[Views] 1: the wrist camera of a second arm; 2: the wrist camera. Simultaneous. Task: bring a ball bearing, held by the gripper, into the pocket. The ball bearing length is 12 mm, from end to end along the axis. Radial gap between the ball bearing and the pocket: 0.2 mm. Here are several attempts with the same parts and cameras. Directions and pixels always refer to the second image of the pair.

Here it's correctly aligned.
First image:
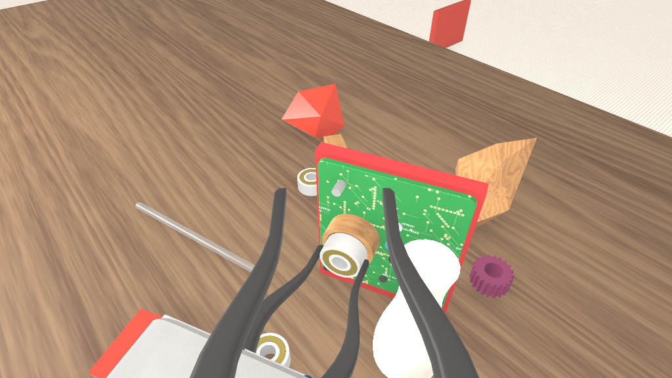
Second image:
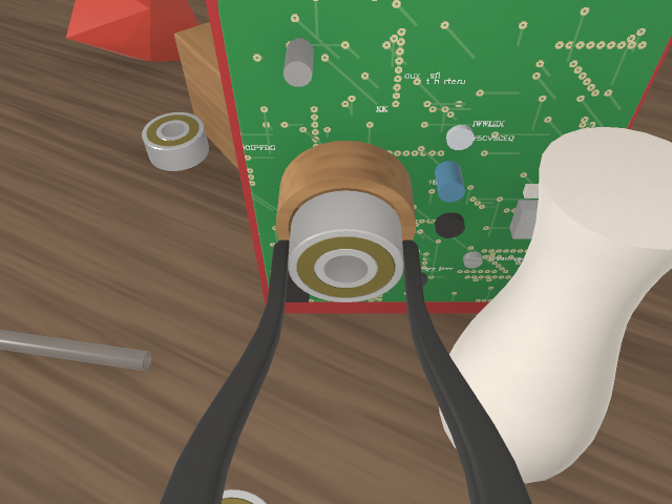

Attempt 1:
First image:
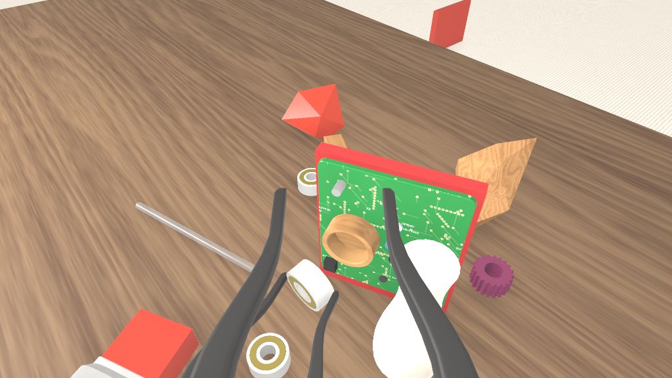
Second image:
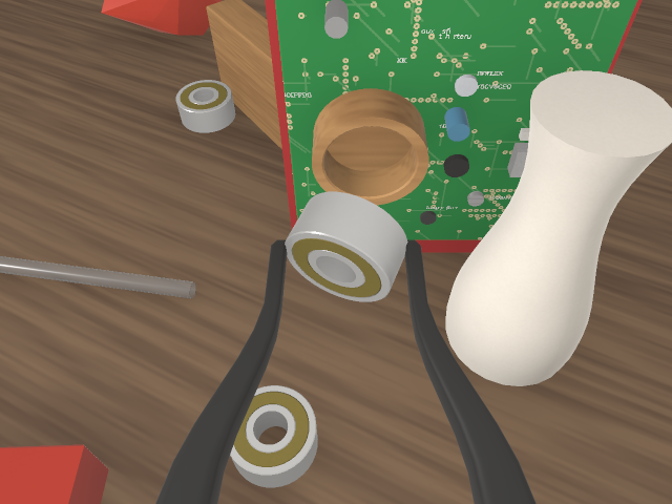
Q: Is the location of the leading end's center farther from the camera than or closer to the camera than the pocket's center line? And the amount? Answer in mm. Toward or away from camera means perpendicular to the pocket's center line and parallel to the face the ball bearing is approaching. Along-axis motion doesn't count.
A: 8.1 mm closer
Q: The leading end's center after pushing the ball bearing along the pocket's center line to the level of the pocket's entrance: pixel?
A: [354, 143]
